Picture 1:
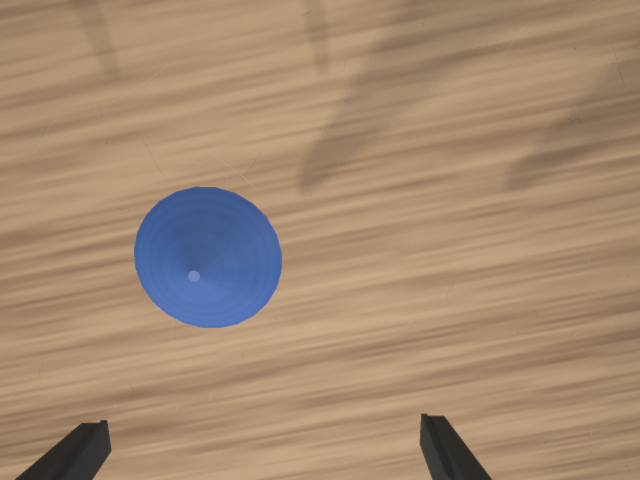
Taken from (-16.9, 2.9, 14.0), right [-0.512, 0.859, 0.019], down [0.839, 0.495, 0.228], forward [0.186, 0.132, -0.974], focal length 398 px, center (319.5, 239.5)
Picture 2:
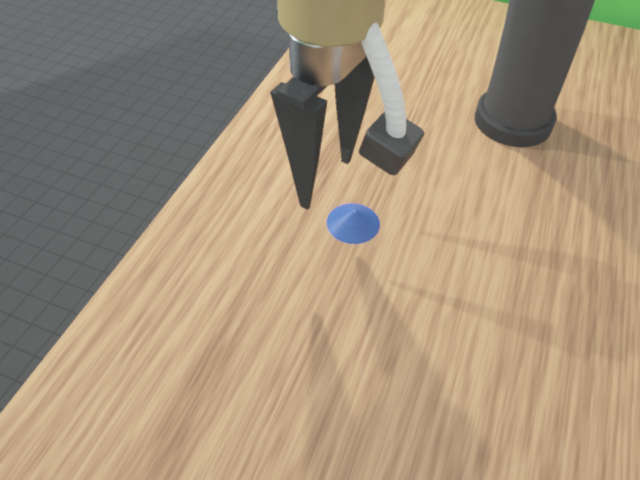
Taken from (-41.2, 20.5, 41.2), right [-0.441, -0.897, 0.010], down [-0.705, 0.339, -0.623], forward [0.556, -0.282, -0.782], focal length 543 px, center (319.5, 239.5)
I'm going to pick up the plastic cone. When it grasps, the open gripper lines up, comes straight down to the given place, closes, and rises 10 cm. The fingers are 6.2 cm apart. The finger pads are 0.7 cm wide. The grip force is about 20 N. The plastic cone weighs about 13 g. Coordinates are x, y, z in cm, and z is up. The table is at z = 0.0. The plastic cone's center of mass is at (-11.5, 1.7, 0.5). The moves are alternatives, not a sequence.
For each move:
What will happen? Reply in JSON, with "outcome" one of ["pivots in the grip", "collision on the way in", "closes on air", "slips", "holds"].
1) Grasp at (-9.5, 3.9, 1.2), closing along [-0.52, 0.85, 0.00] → {"outcome": "closes on air"}
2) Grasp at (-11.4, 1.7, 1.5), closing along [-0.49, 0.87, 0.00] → {"outcome": "slips"}
